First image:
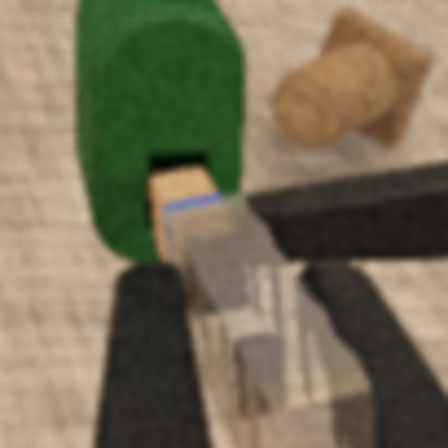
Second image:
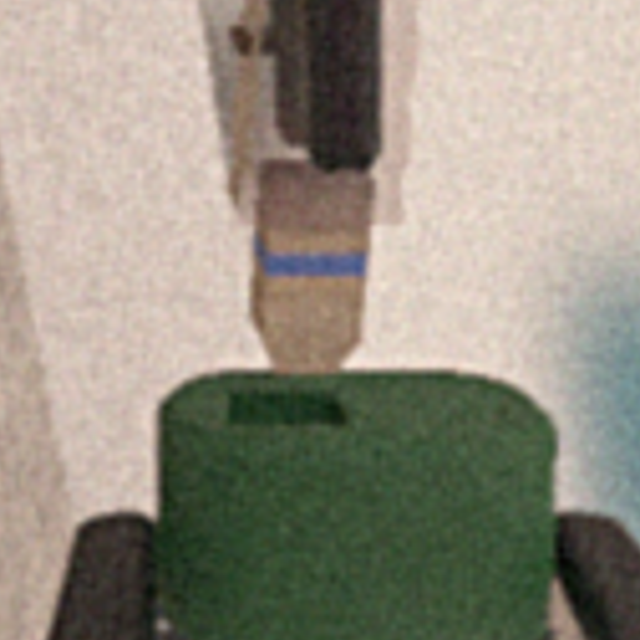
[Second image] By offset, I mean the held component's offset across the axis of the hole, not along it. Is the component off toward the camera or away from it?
away

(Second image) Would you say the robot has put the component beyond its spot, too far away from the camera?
Yes

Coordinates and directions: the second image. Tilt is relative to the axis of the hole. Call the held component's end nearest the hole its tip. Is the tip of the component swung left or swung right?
It's swung left.

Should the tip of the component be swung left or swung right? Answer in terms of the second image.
It should be swung right.

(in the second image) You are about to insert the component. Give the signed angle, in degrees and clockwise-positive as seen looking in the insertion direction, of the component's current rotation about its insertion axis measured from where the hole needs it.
-6°

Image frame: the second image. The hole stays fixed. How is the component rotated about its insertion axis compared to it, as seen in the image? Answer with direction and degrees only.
counterclockwise 6 degrees

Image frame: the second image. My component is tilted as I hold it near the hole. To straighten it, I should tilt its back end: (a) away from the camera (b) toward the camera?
a

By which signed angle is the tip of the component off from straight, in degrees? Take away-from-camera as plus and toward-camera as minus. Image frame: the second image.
+4°

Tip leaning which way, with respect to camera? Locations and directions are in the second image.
Away from the camera.

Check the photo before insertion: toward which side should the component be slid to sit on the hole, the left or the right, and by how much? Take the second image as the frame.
The left, 1.2 mm

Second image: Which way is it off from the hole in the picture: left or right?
Right

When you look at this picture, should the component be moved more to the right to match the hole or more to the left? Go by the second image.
left

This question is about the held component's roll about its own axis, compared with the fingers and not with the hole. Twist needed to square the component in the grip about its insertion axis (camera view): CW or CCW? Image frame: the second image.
CW

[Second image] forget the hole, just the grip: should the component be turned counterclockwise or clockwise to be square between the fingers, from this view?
clockwise

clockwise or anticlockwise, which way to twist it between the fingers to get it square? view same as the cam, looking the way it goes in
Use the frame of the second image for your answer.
clockwise
